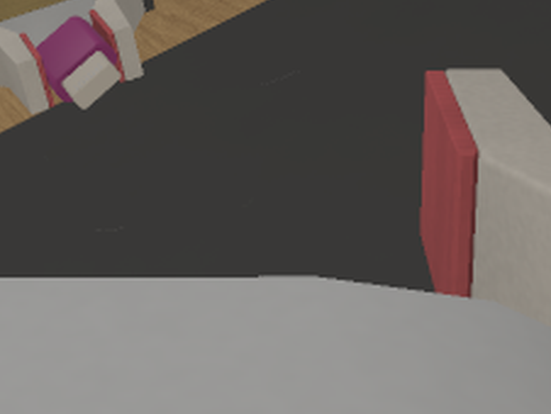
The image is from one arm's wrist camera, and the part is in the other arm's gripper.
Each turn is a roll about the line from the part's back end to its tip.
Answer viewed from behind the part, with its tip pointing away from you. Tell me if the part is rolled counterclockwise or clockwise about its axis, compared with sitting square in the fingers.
Clockwise
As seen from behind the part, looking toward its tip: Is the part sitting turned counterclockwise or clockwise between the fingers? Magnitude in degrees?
Clockwise, 25 degrees
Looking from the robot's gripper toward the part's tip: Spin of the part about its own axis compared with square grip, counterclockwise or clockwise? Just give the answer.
Clockwise
